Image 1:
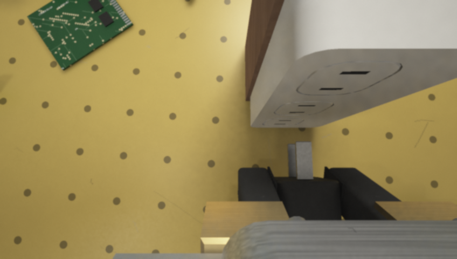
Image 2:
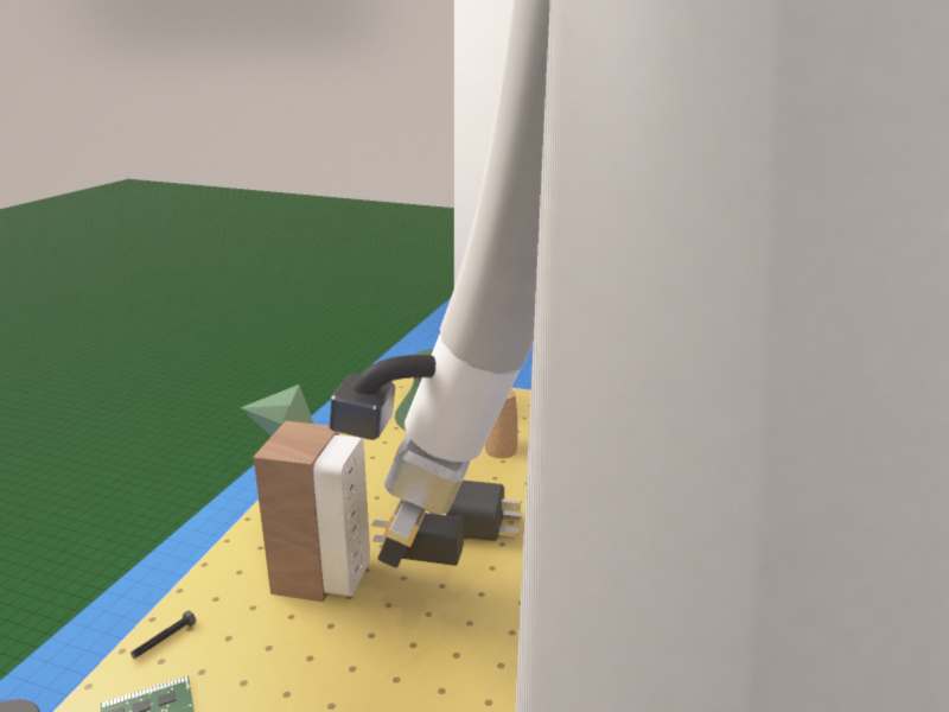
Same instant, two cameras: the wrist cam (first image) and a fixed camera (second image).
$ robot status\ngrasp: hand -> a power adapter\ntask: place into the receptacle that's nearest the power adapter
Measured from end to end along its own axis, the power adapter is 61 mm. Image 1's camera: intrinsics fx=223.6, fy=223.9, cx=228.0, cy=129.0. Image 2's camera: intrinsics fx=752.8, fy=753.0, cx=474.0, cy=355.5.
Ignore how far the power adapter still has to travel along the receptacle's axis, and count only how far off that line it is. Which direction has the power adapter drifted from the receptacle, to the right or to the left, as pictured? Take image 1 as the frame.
It has drifted to the left.

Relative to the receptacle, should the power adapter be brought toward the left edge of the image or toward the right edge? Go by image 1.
It should be brought toward the right edge.

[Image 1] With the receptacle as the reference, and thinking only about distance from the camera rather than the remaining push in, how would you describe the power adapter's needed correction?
Closer to the camera

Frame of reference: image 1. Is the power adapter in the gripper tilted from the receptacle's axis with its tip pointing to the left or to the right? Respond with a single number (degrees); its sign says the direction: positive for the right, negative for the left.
0

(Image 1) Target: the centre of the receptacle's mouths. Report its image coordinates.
(301, 109)

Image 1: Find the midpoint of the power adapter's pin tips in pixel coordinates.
(298, 142)

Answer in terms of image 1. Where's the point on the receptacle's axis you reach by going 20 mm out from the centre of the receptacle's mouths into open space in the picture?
(303, 156)

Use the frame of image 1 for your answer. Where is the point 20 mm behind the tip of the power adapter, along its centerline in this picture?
(300, 189)

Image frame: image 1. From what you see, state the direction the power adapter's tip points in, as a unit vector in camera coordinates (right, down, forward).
[0.00, -0.99, 0.14]

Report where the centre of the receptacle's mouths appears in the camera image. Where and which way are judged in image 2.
(353, 521)

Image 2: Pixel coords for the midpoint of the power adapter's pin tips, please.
(373, 530)

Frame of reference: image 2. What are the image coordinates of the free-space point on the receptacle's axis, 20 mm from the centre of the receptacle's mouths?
(381, 524)

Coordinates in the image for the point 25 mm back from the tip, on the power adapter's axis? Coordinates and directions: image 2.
(408, 534)

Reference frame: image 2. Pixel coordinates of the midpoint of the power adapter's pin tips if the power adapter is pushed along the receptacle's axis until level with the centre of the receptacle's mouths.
(354, 528)

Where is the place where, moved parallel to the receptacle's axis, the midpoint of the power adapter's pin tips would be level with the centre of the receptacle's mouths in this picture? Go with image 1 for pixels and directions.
(297, 112)

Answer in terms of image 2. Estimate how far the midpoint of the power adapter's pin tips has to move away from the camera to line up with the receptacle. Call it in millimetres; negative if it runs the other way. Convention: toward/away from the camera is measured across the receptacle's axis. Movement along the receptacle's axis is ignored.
-3.3

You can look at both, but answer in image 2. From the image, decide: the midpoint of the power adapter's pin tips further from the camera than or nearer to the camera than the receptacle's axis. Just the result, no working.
Further

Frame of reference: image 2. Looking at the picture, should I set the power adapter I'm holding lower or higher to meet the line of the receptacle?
higher

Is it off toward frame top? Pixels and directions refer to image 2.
No
